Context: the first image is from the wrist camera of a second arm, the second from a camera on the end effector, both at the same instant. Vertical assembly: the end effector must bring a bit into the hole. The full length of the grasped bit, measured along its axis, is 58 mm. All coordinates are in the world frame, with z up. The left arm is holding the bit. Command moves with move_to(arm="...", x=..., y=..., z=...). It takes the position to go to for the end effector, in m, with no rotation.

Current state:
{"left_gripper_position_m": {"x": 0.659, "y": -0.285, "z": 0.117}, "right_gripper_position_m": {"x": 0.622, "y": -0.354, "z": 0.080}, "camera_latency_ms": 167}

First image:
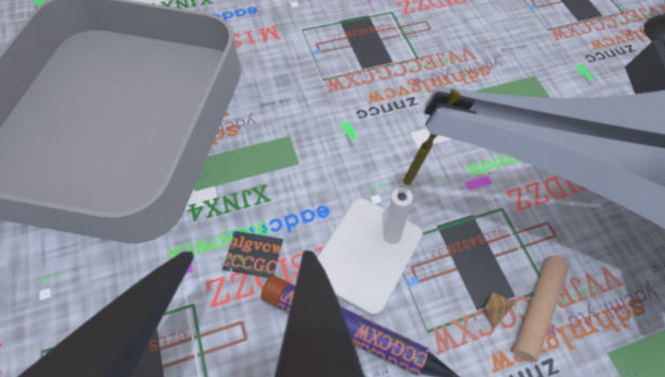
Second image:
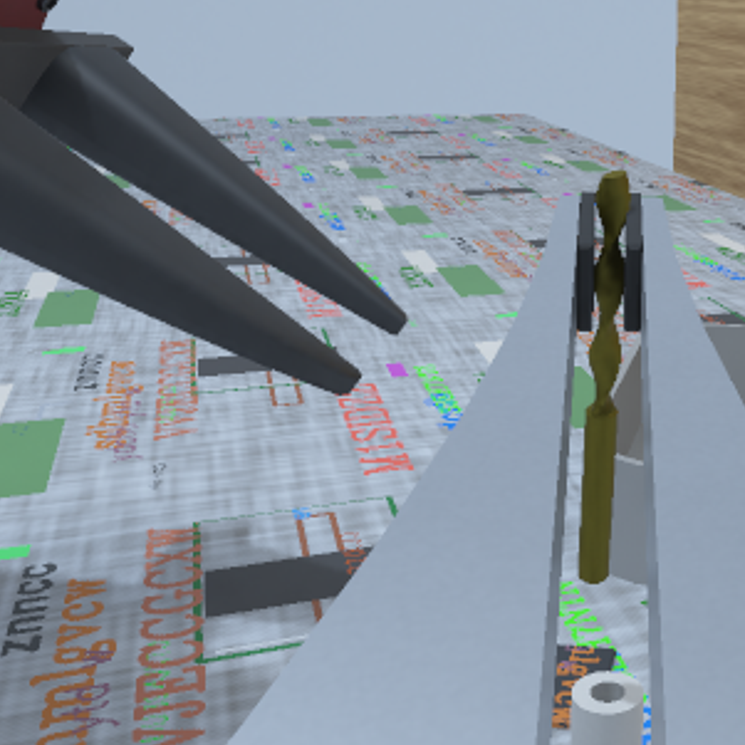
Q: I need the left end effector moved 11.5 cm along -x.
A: move_to(arm="left", x=0.544, y=-0.285, z=0.117)

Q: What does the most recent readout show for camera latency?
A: 167 ms
